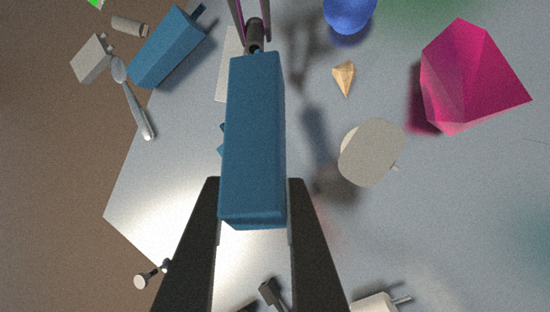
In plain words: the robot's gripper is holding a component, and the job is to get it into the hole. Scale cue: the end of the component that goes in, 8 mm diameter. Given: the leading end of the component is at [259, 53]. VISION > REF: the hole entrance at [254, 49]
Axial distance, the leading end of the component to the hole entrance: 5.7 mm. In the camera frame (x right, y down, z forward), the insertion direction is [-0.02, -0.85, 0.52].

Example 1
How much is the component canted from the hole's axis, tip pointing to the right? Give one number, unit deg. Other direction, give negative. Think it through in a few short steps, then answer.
Tip at [259, 53]
50 mm back along its center line: [258, 105]
If it were straight, that would be at [258, 105]
The difference has a component of 0.0 px to the left
At about 1.65 px/mm, that's 0.0 / 1.65 = 0.0 mm
Its tail end leans asin(0.0 / 50) = 0° that way
Answer: 0
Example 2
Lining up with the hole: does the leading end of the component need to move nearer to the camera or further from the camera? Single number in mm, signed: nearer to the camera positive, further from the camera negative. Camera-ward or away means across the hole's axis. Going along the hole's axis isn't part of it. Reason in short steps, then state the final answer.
Tip at [259, 53], hole at [254, 49]
Gap along the axis ≈ 5.7 mm
Pushed straight in, it lands at [259, 48]
Its miss has a component of 1.4 px nearer to the camera
Scale that way ≈ 1.24 px/mm
Offset = 1.4 / 1.24 = 1.1 mm
Answer: -1.1
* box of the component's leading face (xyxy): [254, 48, 264, 58]
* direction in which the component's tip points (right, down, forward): [-0.02, -0.85, 0.52]
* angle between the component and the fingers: 0°
